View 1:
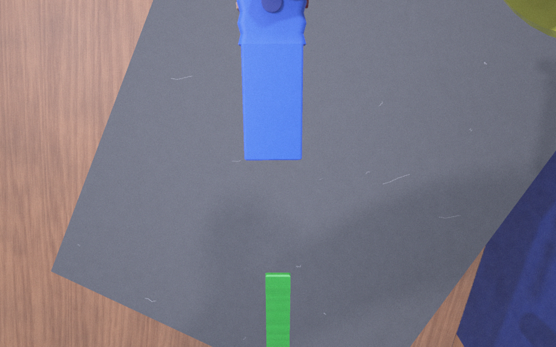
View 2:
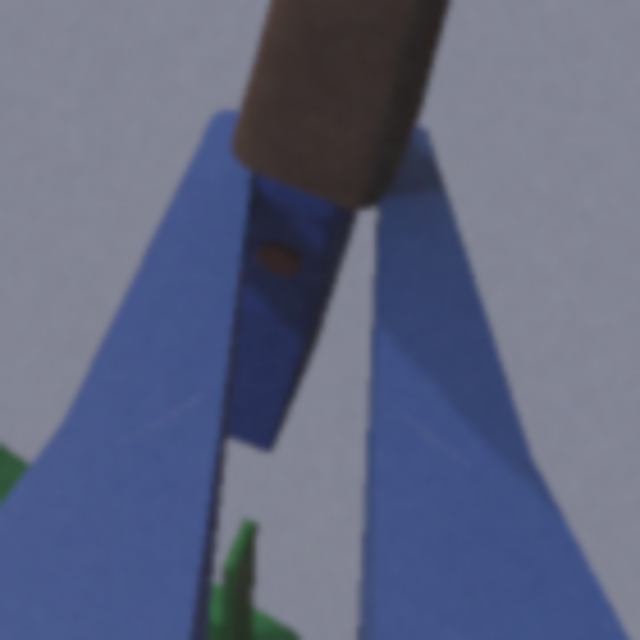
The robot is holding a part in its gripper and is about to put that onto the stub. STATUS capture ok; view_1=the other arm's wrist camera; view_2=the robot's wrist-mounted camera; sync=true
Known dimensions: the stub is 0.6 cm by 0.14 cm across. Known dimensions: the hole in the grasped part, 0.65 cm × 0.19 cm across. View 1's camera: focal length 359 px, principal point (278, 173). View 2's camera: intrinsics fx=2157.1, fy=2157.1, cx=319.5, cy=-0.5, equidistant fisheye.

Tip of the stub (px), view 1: (278, 273)
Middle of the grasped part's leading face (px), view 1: (273, 156)
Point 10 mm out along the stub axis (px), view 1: (278, 237)
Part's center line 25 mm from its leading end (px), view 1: (272, 29)
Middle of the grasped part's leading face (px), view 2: (255, 384)
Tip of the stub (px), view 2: (239, 543)
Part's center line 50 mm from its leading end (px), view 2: (355, 25)
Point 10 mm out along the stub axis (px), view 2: (240, 496)
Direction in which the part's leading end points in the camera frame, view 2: [-0.15, 0.61, 0.78]
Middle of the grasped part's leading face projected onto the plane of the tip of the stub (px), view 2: (250, 537)
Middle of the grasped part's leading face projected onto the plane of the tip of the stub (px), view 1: (273, 271)
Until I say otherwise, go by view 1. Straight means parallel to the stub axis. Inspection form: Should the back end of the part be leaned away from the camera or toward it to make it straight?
The back end should be leaned 6.6° toward the camera.
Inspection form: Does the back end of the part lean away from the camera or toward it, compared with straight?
The back end leans 6.6° away from the camera.
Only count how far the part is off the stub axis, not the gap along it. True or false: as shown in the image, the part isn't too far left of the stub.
False
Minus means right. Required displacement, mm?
-1.0 mm
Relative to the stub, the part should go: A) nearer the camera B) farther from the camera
A
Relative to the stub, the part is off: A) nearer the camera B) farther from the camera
B
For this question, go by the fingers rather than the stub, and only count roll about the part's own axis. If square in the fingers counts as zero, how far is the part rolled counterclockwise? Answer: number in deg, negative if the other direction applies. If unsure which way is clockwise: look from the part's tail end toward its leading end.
-16.1
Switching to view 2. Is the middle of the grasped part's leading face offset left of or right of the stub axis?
Right
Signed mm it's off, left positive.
-1.0 mm
